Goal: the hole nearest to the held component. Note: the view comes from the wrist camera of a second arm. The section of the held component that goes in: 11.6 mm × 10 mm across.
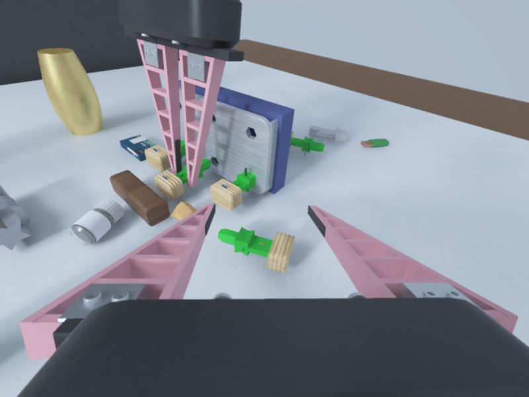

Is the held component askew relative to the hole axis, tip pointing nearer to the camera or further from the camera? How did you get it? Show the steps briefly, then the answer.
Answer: If it were straight, the held component would be seen about 55° from end-on
It's seen about 62° from end-on
Its rear end leans 62 - 55 = 7° further from the camera, so its tip points nearer to the camera
So: Nearer

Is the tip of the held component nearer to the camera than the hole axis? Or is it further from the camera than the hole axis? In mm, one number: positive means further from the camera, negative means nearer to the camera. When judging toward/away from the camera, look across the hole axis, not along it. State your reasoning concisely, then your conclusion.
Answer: Tip at (209, 162), hole at (214, 161)
Gap along the axis ≈ 4.2 mm
Pushed straight in, it lands at (212, 160)
Its miss has a component of 1.7 px further from the camera
Scale that way ≈ 0.54 px/mm
Offset = 1.7 / 0.54 = 3.1 mm
So: 3.1

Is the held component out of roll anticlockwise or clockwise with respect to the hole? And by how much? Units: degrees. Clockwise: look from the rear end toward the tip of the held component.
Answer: Hard to tell from this view: somewhere between 18° clockwise and 20° anticlockwise. I'd look again from closer, or from another side.

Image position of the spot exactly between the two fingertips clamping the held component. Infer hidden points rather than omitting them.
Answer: (185, 182)

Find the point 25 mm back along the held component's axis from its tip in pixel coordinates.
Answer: (190, 172)

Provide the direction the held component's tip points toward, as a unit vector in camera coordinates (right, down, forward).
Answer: [0.65, -0.53, 0.55]
